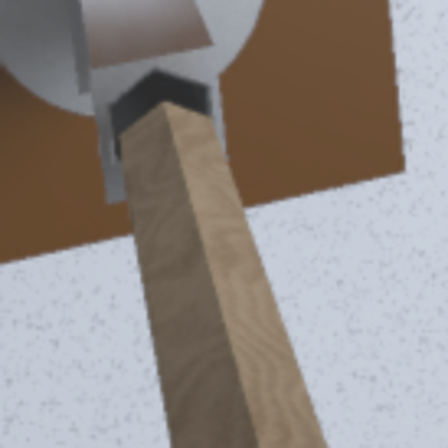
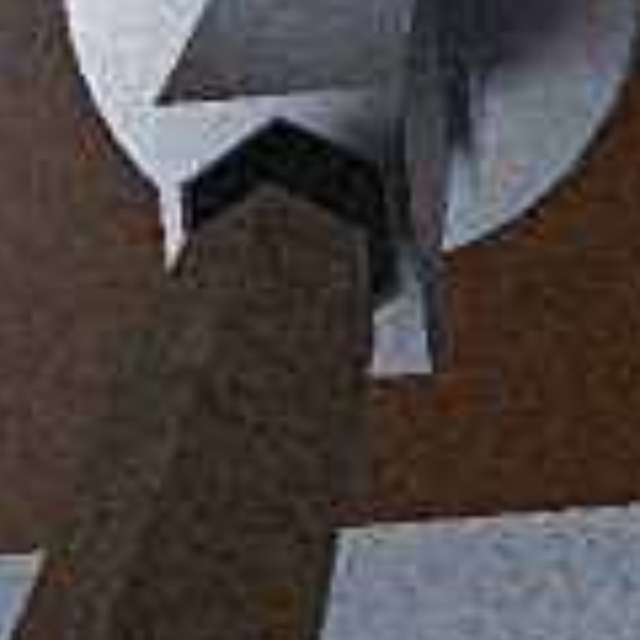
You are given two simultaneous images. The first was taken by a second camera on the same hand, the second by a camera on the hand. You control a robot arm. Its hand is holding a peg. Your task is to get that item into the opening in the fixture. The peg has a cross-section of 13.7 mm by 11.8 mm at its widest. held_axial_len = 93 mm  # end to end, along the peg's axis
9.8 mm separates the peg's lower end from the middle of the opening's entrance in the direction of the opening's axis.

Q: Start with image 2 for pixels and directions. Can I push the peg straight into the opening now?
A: Yes. It's lined up and straight, so push it straight in.
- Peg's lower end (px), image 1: x=168, y=152
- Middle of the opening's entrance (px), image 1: x=161, y=124
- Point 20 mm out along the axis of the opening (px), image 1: x=178, y=187
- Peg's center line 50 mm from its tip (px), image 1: x=226, y=375
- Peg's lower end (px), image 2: x=278, y=292
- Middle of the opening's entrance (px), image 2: x=289, y=238
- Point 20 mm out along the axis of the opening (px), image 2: x=260, y=344
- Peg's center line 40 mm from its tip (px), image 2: x=200, y=550
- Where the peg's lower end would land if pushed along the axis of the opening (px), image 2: x=292, y=242
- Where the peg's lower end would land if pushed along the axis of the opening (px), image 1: x=160, y=122
